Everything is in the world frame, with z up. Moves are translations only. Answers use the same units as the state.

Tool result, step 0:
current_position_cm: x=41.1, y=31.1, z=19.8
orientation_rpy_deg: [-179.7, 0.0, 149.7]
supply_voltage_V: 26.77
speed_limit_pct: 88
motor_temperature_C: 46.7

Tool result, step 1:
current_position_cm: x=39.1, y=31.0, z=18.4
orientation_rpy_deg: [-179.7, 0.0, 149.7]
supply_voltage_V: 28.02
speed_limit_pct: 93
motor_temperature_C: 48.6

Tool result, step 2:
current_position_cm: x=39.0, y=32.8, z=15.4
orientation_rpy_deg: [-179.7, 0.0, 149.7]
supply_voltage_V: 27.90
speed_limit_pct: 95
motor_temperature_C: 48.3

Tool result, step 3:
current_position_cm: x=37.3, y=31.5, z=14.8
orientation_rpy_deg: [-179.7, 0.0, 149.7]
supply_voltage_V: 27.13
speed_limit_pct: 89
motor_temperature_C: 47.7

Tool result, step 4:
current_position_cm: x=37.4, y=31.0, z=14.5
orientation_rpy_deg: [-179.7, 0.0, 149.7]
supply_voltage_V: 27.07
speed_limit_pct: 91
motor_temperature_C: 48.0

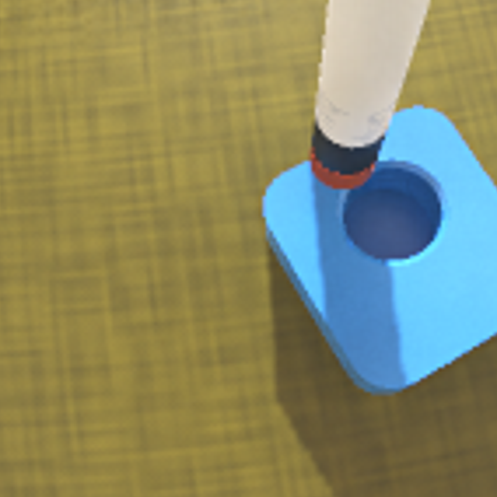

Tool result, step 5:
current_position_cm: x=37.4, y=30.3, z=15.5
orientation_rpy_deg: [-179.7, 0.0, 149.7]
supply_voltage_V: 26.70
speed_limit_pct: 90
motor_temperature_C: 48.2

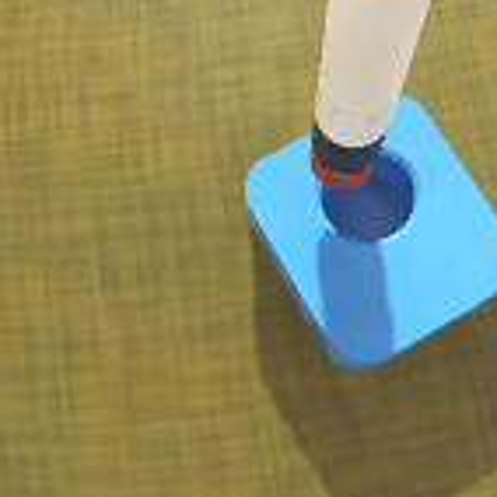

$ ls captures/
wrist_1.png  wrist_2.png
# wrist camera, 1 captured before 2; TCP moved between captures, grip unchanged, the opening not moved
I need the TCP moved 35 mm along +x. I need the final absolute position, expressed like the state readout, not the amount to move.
x=40.9, y=30.3, z=15.5

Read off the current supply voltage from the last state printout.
26.70 V
